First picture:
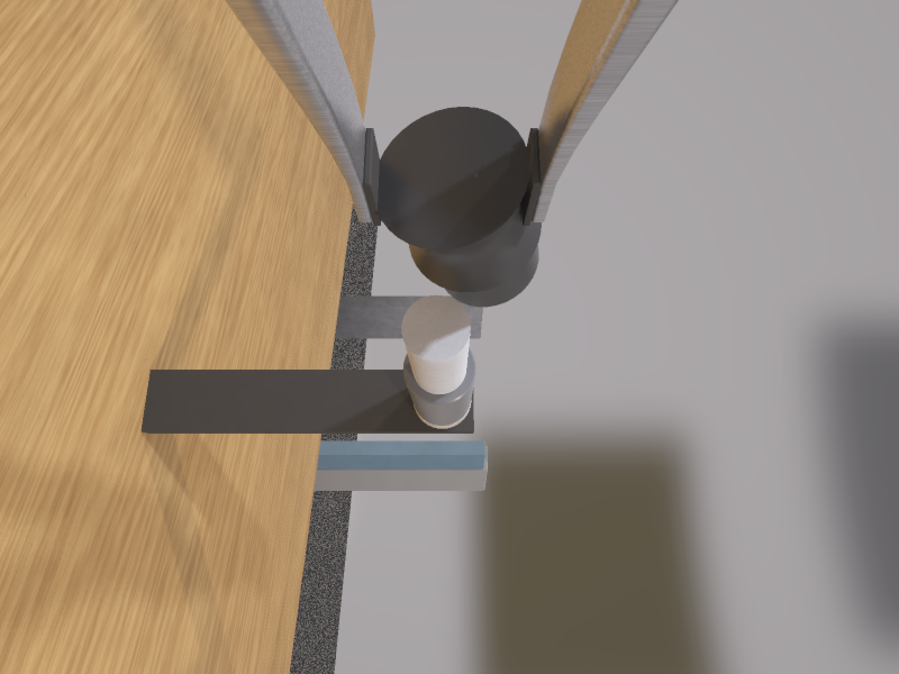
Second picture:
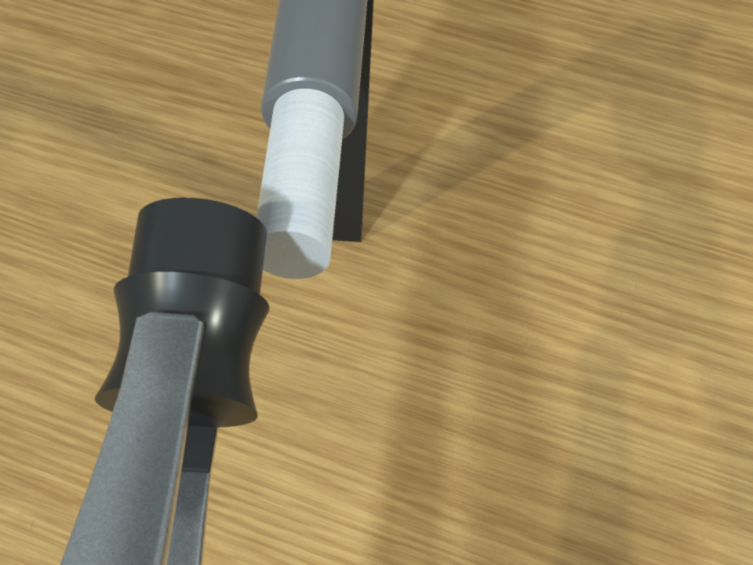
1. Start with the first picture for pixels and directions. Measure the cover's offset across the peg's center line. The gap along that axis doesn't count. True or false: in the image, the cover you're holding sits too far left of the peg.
False
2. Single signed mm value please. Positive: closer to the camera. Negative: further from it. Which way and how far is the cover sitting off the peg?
-20
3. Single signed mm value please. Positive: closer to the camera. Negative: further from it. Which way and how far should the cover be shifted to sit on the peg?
20
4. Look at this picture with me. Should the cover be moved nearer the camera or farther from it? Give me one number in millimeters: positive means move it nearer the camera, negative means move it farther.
+20 mm
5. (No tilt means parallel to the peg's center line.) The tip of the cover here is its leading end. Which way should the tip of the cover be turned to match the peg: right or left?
Left
